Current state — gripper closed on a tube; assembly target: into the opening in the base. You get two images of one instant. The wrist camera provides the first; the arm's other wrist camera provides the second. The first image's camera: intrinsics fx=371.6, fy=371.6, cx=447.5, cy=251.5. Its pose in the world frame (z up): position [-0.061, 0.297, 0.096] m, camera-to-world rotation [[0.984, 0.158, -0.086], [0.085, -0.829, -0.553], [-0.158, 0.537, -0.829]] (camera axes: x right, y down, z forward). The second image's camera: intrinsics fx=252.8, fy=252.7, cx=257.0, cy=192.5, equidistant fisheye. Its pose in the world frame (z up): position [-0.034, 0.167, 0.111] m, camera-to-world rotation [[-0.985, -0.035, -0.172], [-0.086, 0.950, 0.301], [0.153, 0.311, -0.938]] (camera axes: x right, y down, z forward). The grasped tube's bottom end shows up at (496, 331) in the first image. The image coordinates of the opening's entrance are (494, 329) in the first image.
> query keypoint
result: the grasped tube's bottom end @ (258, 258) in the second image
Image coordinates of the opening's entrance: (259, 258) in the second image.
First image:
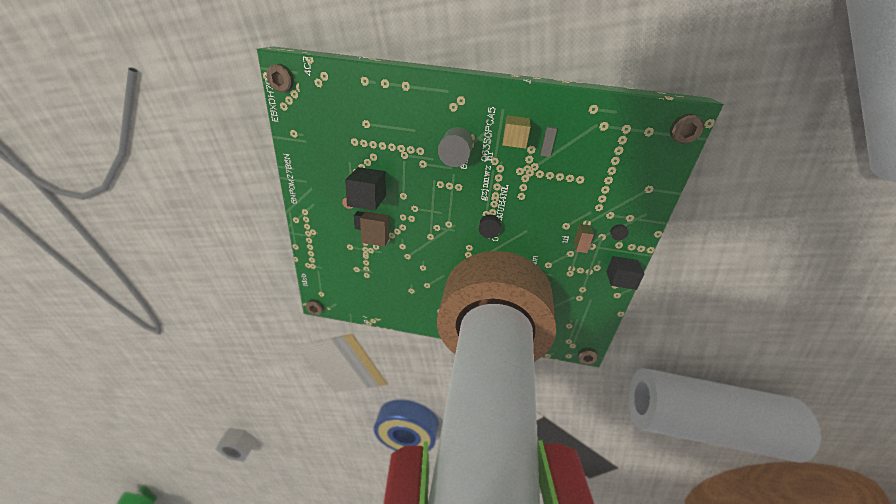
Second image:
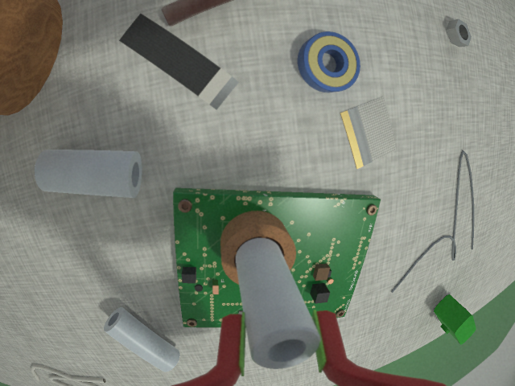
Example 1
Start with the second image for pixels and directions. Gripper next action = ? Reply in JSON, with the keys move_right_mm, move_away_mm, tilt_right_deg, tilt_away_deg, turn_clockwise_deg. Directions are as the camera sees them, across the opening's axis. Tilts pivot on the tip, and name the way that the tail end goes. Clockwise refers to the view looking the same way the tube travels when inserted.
{"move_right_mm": 0.3, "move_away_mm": 0.5, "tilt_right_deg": 0, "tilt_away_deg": 0, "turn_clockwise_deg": 0}
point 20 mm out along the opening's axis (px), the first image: (490, 392)
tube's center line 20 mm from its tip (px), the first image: (491, 394)
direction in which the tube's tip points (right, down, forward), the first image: [0.16, -0.54, 0.83]
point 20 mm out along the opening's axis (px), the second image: (268, 288)
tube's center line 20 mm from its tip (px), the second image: (267, 288)
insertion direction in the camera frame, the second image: [-0.15, -0.31, 0.94]
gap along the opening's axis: 0.2 mm
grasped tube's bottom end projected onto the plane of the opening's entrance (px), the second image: (258, 257)
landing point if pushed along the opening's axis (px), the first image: (496, 330)
